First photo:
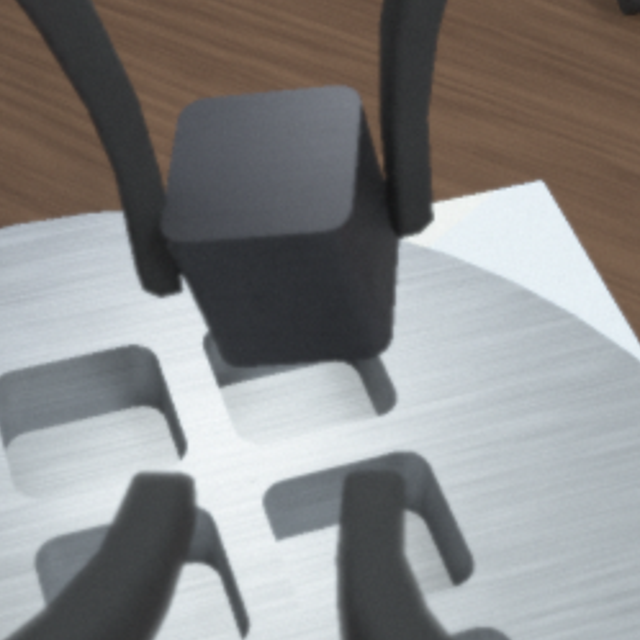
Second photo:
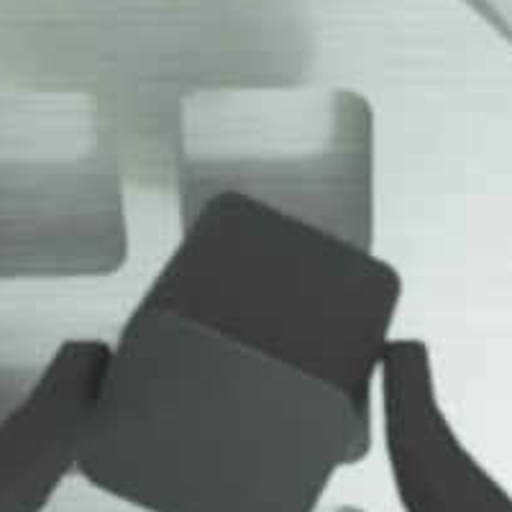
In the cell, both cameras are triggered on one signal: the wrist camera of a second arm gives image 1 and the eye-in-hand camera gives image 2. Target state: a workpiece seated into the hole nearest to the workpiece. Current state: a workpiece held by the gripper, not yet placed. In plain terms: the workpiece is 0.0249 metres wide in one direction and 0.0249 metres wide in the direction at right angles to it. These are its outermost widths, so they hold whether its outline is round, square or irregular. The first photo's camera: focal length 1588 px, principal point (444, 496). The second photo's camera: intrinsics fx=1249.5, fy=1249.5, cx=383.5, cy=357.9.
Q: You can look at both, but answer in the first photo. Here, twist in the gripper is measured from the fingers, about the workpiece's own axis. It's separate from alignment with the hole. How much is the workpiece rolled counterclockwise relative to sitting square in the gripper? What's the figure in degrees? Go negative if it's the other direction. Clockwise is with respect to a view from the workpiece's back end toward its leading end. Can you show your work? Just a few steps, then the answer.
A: Across its leading end, its midline runs from (226, 299) to (396, 286)
Square in the fingers, that would run from (229, 325) to (391, 260)
So it's rolled about 23° clockwise
Final answer: -23
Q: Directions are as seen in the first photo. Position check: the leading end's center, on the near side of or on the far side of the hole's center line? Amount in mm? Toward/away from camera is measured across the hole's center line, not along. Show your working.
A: The first photo: leading end at (310, 292), hole at (298, 369)
The second photo: leading end at (277, 310), hole at (275, 184)
Let g be the gap along the axis, d the offset away from the first photo's camera, and s the offset to the right in the first photo
s ≈ 2.0 mm
In the first photo it looks 10.8 mm out along the axis: 0.67 g + 0.74 d = 10.8
In the second photo it looks 14.9 mm out along the axis: 0.39 g - 0.9 d + 0.22 s = 14.9
Solving: g = 22.9 mm, d = -6.1 mm
Final answer: 6.1 mm to the near side
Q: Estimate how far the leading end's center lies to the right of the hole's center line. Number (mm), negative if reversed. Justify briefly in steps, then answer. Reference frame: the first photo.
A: Leading end at (310, 292), hole at (298, 369)
Gap along the axis ≈ 23.0 mm
Pushed straight in, it lands at (312, 399)
Its miss has a component of 12.7 px right
Scale that way ≈ 6.46 px/mm
Offset = 12.7 / 6.46 = 2.0 mm
Final answer: +2.0
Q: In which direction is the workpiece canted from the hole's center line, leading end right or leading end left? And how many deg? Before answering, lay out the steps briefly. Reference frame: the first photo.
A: Leading end at (310, 292)
20 mm back along its center line: (275, 199)
If it were straight, that would be at (309, 185)
The difference has a component of 33.6 px left
At about 7.58 px/mm, that's 33.6 / 7.58 = 4.4 mm
Its back end leans asin(4.4 / 20) = 13° that way, so its leading end points right
Final answer: 13° right
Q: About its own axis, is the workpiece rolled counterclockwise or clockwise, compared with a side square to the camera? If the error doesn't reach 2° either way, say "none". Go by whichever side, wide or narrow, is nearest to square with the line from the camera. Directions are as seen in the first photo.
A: Clockwise
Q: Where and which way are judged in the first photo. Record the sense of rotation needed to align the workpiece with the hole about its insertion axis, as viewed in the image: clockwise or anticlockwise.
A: anticlockwise
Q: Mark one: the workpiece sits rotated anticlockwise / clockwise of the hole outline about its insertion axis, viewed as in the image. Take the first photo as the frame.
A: clockwise
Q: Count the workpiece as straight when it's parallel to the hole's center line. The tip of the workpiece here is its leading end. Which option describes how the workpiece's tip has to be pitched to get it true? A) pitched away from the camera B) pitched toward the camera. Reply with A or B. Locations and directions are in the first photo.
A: B
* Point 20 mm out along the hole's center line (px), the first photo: (296, 277)
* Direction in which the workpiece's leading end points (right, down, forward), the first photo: [0.16, 0.51, 0.84]
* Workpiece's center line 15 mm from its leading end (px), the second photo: (244, 377)
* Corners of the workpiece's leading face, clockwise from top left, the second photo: (215, 180), (413, 273), (334, 427), (152, 344)
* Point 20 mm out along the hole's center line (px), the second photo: (274, 250)
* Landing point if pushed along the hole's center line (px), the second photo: (278, 229)
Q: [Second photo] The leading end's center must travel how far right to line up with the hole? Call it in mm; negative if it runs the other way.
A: -0.4
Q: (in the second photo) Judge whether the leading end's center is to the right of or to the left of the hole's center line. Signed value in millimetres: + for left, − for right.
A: -0.4
